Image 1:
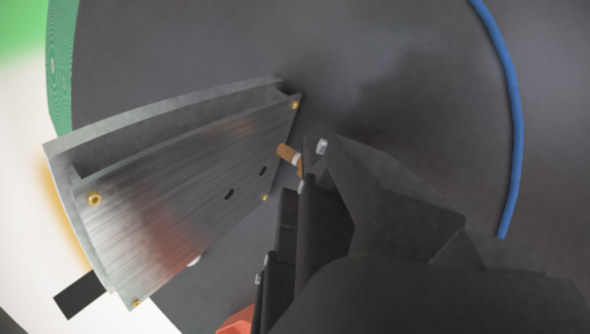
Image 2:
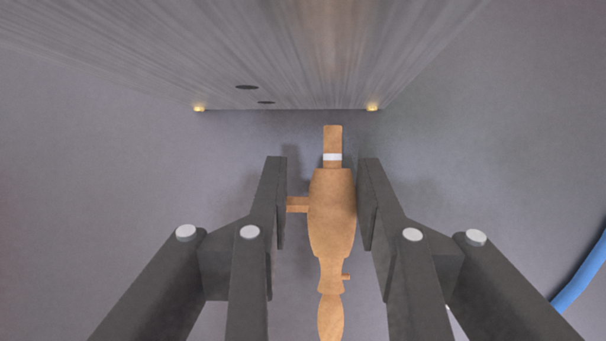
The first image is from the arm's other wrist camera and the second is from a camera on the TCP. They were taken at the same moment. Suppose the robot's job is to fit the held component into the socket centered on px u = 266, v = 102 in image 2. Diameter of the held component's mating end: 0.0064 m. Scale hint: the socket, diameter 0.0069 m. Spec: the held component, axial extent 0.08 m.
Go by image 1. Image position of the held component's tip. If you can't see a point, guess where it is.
[279, 148]

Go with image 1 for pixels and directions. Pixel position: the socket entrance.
[263, 170]

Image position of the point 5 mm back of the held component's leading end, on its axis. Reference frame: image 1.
[287, 153]

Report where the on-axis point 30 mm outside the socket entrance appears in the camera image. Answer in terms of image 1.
[305, 198]

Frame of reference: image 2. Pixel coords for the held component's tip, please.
[332, 125]

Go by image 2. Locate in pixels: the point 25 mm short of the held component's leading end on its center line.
[331, 197]

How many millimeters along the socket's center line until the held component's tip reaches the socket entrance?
9.4 mm

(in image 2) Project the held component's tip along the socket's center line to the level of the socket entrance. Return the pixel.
[333, 98]

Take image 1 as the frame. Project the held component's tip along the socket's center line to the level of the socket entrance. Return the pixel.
[265, 139]

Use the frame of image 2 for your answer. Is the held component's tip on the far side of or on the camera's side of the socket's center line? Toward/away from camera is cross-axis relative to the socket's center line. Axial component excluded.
Camera's side

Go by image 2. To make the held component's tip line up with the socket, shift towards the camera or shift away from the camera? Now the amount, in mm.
10.5 mm away

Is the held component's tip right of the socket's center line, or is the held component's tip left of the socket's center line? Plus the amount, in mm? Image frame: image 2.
24.0 mm right

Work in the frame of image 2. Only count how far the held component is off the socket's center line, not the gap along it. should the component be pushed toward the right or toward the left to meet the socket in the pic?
toward the left

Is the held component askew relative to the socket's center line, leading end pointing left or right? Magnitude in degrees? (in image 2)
0.0°
